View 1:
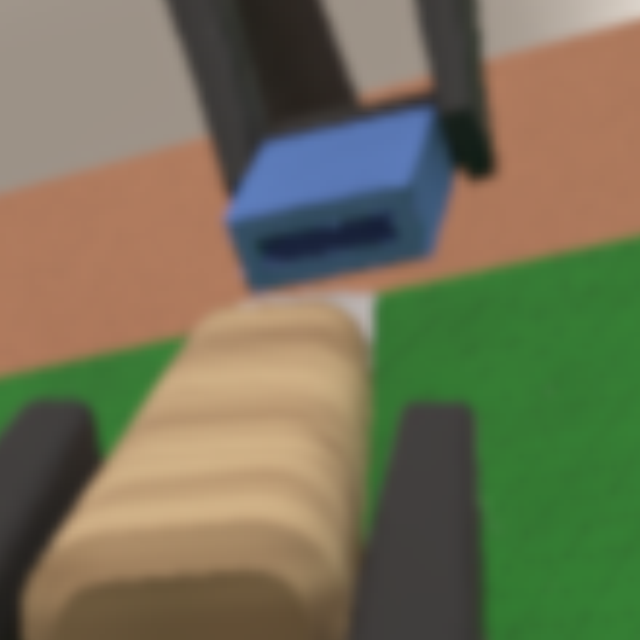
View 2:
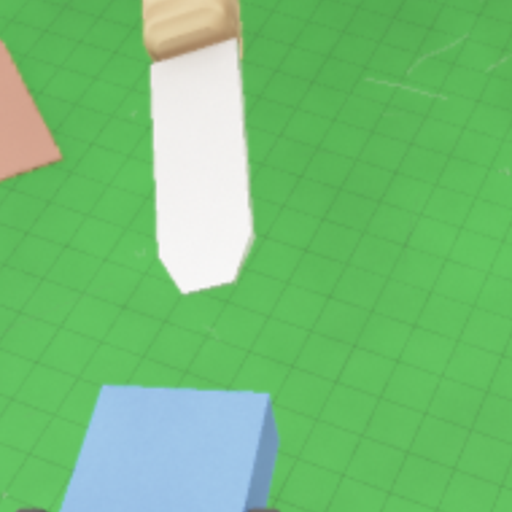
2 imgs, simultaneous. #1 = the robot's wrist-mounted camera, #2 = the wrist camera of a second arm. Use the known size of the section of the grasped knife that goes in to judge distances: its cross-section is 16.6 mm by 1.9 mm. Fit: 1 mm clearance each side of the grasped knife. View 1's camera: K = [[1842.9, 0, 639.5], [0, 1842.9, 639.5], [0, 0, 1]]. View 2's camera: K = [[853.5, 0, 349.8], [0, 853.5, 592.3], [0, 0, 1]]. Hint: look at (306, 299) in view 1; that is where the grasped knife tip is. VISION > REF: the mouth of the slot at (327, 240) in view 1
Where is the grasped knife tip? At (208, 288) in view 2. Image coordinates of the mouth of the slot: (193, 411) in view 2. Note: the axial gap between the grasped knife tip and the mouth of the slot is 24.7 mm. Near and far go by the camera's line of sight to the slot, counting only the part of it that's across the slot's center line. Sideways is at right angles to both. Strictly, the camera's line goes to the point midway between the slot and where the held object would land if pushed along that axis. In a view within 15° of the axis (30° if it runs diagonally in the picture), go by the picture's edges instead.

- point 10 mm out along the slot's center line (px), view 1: (314, 270)
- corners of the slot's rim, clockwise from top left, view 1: (256, 240), (390, 212), (399, 240), (265, 267)
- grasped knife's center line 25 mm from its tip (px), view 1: (296, 331)
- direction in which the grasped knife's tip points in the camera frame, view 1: [-0.12, -0.31, 0.94]
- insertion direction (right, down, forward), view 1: [0.02, -0.56, 0.83]
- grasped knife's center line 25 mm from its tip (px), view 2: (201, 164)
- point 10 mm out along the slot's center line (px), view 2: (206, 363)
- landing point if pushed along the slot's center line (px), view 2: (177, 402)
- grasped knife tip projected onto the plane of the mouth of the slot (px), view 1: (338, 222)

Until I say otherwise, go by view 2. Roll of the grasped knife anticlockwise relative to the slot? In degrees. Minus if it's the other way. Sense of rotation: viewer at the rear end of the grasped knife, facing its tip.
-10.2

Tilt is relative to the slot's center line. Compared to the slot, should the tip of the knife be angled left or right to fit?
Left.

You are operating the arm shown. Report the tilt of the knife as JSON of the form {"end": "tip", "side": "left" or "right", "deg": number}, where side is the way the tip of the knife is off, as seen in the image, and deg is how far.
{"end": "tip", "side": "right", "deg": 15.9}

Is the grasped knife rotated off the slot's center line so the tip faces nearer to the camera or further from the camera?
further

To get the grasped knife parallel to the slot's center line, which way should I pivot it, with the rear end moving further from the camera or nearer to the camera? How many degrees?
further, 7.9°

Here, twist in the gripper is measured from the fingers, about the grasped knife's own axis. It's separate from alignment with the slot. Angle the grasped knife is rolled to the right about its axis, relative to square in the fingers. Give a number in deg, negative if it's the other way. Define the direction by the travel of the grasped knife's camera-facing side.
+3.1

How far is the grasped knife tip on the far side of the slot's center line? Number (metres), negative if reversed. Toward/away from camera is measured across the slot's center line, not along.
-0.0010

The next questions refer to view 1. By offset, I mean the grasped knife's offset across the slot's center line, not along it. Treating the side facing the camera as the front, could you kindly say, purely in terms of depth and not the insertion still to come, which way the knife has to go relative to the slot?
Toward the back

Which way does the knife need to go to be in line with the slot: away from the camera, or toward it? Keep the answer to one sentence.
It needs to go away from the camera.
